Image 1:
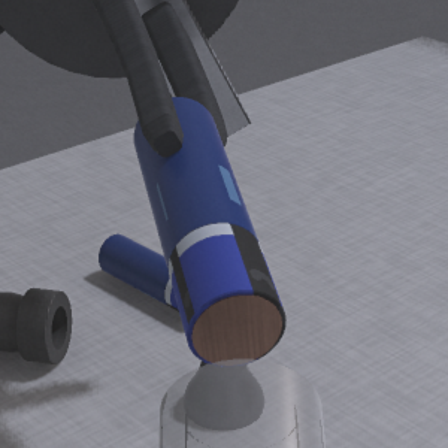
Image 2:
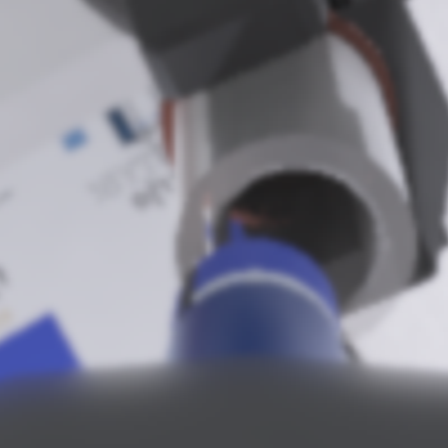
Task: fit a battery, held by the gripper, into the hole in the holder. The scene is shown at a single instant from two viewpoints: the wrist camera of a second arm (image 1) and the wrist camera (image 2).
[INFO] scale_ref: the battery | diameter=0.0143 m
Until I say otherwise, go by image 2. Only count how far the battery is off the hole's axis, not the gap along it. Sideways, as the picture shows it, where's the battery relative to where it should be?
Too far left
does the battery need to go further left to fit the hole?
no
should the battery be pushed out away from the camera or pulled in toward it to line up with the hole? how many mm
pulled in toward the camera, 1.3 mm
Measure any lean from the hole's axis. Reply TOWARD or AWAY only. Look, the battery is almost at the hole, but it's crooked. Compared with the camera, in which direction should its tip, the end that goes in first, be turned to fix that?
TOWARD
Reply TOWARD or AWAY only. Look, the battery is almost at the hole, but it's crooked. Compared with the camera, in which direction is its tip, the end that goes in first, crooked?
AWAY
